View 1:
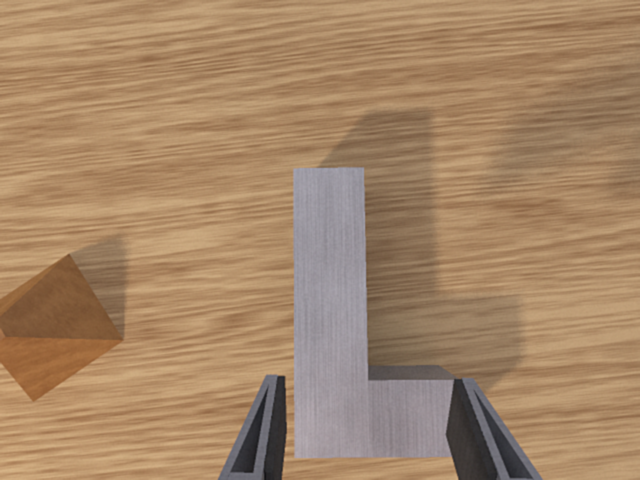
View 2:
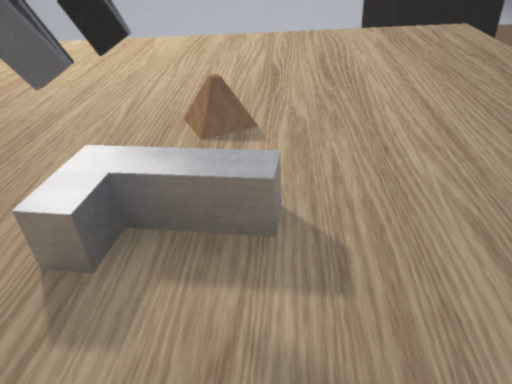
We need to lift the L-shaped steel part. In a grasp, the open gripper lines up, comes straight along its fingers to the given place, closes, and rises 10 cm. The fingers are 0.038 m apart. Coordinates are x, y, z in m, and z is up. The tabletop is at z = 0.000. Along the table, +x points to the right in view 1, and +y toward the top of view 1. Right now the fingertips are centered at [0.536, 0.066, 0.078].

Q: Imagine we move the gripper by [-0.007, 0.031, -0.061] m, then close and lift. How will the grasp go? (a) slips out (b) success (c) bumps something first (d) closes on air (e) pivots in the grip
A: b

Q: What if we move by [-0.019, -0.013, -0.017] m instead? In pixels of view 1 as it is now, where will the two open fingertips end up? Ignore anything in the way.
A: [218, 440] and [361, 443]

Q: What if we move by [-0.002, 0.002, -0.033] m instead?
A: [289, 371] and [414, 374]

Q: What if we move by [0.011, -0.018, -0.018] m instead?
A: [331, 456] and [473, 459]

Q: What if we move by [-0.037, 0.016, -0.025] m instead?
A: [166, 325] and [296, 327]

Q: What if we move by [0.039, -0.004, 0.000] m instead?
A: [452, 419] and [617, 423]
